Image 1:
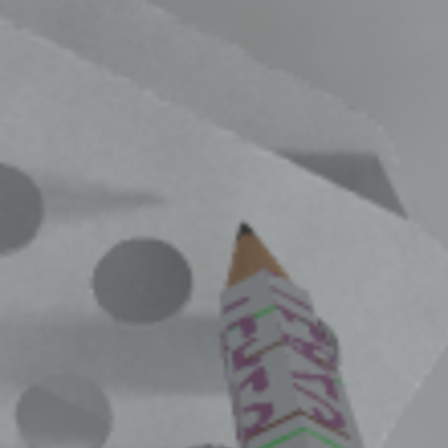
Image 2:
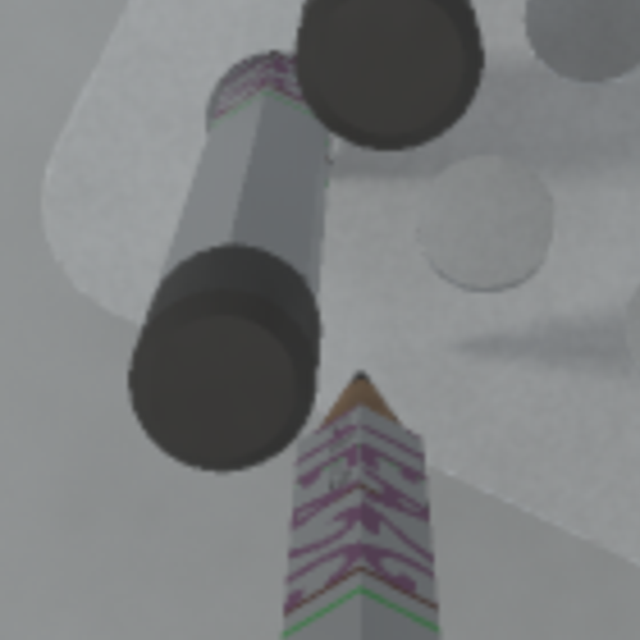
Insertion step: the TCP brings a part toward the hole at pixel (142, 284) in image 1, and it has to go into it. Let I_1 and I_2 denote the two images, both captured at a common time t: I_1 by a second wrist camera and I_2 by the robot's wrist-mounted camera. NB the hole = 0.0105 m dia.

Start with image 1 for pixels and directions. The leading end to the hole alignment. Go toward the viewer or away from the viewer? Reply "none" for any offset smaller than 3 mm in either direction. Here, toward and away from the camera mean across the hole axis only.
away
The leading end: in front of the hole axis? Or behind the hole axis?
in front
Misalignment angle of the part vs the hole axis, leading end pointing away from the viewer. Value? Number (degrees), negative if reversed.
-1
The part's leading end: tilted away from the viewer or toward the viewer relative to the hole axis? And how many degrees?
toward, 1°
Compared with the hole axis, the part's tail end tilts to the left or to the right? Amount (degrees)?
left, 1°
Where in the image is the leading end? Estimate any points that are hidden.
(244, 226)
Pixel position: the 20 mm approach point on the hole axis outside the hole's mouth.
(152, 364)
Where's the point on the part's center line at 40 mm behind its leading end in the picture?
(286, 412)
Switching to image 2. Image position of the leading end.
(360, 377)
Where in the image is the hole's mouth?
(487, 224)
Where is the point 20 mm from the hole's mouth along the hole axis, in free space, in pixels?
(502, 300)
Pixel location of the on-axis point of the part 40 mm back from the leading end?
(361, 590)
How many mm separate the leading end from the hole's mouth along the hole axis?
7 mm
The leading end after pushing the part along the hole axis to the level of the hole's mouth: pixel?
(361, 347)
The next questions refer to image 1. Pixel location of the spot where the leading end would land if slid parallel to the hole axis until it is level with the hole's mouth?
(237, 202)
